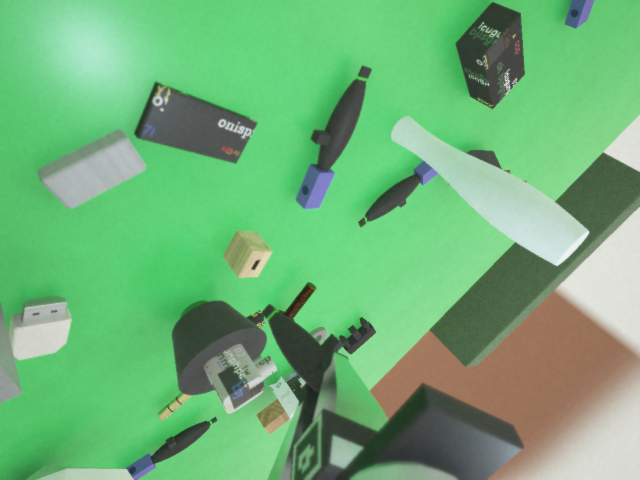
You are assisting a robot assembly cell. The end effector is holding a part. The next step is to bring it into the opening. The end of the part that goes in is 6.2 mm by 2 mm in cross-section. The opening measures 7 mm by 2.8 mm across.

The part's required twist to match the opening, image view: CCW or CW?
CCW
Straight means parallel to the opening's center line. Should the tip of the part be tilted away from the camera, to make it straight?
No
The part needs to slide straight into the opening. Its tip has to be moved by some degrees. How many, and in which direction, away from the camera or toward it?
6 degrees, toward the camera.
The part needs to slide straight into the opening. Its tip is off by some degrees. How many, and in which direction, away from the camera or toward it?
6 degrees, away from the camera.
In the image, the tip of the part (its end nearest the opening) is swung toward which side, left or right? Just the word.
left
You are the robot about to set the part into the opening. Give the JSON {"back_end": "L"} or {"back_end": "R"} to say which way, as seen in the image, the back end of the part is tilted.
{"back_end": "R"}
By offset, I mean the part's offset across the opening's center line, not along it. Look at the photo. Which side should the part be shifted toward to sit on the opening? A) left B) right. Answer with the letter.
B
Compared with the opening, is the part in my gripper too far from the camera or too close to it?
It's too close to the camera.
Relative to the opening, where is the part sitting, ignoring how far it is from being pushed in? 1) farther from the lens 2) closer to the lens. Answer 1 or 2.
2
